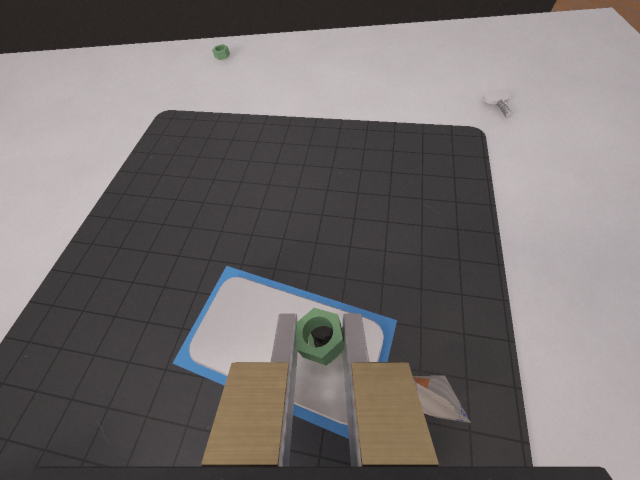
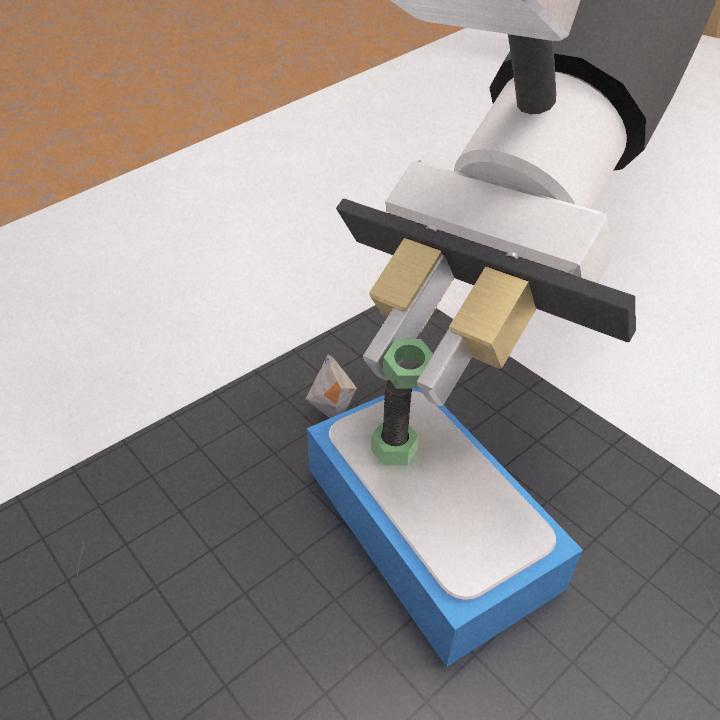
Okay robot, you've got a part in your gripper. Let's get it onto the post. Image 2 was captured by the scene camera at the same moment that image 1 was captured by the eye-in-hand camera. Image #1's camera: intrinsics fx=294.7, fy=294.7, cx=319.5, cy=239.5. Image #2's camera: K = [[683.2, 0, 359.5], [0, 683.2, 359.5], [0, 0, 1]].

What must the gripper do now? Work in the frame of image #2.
Tilt the part's upper end 11° to the far side, pivoting on its leading end. Move the part 3 mm left and 5 mm to the near side. Then push it straight on.
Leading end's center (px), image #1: (322, 340)
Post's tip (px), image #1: (321, 325)
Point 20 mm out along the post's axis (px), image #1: (317, 309)
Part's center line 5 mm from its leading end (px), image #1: (319, 335)
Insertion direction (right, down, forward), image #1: [0.07, 0.50, 0.86]
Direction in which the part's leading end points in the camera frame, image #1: [0.20, 0.62, 0.76]
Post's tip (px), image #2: (398, 385)
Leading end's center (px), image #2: (407, 370)
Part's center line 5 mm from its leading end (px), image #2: (408, 362)
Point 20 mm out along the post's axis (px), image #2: (401, 343)
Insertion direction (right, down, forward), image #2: [-0.01, 0.74, 0.67]
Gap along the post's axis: 2 mm
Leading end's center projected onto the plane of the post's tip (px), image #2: (407, 375)
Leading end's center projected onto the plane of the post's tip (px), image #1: (322, 341)
